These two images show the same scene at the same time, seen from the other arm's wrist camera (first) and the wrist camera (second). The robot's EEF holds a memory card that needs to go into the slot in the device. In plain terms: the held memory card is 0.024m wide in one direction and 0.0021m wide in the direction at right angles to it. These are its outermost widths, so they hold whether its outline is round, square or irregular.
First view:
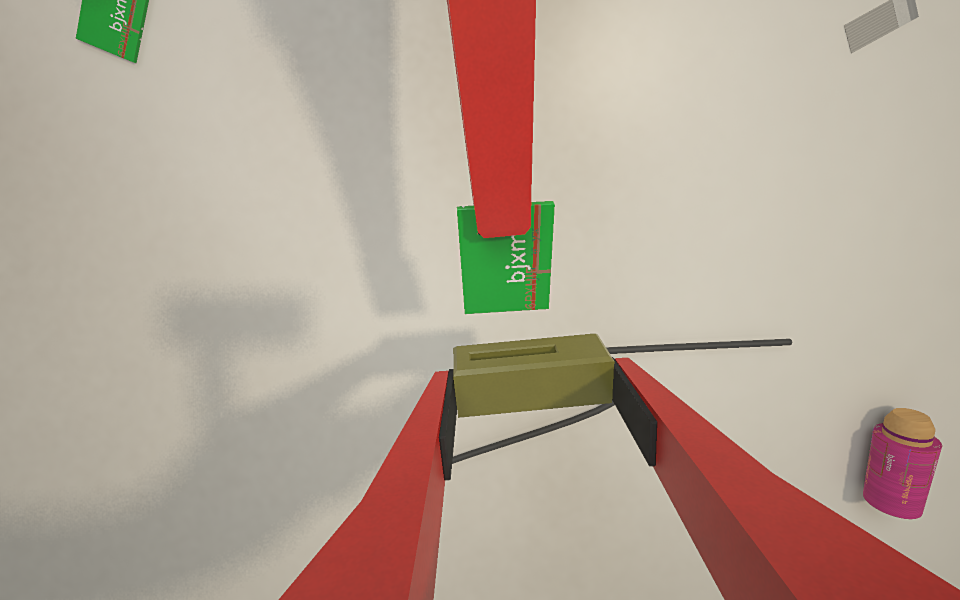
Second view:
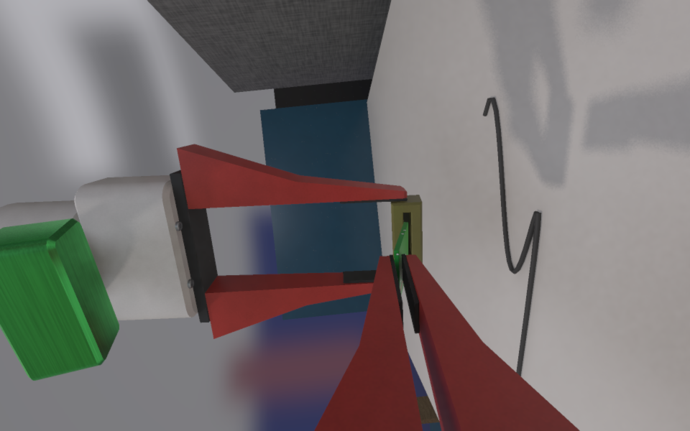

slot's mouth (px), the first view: (513, 352)
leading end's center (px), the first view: (506, 309)
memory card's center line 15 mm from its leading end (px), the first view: (506, 264)
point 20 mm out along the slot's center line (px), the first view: (510, 292)
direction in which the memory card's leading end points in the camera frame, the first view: [0.04, 0.82, 0.57]
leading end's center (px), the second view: (406, 244)
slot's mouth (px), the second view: (407, 235)
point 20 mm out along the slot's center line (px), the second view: (410, 250)
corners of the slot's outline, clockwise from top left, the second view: (403, 212), (411, 212), (411, 256), (404, 257)
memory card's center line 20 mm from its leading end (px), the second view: (400, 263)
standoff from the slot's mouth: 0.0153 m
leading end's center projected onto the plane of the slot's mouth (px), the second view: (404, 233)
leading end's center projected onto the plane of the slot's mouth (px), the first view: (509, 355)
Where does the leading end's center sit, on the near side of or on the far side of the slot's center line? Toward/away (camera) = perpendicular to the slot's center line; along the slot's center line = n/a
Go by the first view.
near side
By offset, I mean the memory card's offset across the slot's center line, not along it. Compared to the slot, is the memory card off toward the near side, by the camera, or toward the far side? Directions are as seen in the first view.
Toward the near side, 1.9 mm.
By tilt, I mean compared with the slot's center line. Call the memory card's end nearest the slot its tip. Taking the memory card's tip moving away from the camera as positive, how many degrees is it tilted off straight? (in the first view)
10°
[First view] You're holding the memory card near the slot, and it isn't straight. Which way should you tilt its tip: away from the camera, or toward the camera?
toward
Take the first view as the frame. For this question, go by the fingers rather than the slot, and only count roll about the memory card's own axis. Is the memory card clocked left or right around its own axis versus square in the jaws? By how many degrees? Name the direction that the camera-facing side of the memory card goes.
1° left
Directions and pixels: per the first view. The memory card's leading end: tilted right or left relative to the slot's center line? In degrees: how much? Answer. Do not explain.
2° left
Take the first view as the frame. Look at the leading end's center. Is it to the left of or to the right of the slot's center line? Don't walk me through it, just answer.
left
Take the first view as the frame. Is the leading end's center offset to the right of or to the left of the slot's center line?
left
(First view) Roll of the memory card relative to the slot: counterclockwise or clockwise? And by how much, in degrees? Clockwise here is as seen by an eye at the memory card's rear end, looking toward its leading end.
1° clockwise
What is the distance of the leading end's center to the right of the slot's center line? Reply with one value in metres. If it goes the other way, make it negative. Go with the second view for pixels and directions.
-0.0015
